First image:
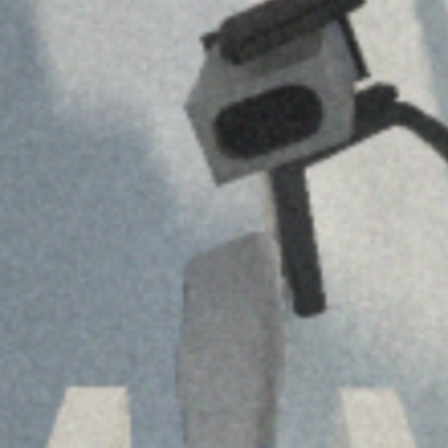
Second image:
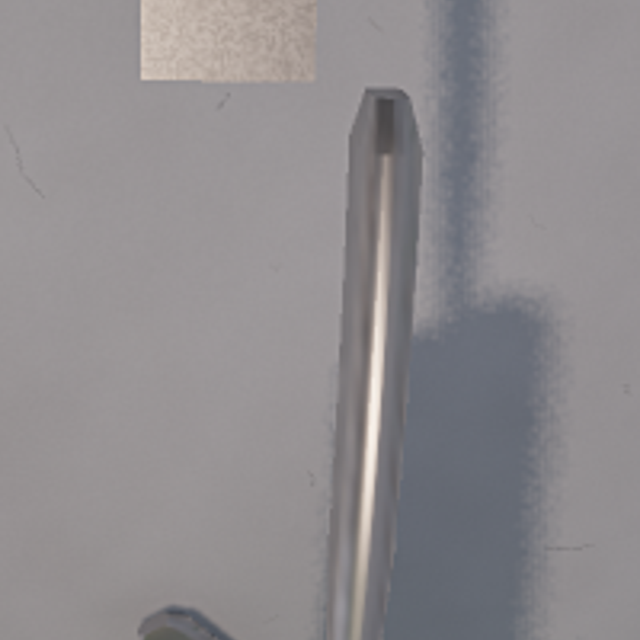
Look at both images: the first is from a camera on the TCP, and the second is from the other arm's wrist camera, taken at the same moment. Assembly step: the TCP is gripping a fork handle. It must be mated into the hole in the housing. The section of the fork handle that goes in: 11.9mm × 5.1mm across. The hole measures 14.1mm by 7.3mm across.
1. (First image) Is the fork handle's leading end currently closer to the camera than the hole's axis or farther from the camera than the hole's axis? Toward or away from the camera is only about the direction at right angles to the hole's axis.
Farther
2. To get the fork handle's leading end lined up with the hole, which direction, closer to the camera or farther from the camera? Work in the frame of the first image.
Closer
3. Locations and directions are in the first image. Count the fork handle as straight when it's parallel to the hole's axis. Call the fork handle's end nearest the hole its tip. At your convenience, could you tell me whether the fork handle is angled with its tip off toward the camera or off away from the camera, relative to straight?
Away
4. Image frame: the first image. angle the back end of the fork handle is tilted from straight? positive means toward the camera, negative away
+4°
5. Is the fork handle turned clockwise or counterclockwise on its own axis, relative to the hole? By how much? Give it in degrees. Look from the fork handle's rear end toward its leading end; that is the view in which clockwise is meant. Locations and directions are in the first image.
0°
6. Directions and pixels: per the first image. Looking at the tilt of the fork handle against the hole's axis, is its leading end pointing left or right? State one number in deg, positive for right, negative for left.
-4
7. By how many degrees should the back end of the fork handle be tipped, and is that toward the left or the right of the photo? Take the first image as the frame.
4°, toward the left.
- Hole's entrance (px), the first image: (267, 122)
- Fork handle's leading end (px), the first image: (232, 252)
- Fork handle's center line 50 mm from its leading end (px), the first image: (231, 396)
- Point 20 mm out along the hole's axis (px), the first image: (254, 167)
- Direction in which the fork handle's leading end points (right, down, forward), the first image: [0.02, -0.36, 0.93]
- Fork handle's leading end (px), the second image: (387, 92)
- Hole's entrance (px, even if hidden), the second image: (228, 54)
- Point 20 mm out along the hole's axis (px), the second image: (225, 316)
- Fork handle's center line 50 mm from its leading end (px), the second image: (353, 630)
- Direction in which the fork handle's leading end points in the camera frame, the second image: [0.02, -0.98, -0.19]
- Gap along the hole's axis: 0.47 cm
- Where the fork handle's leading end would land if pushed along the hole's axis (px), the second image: (389, 35)
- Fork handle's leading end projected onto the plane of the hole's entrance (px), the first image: (235, 240)
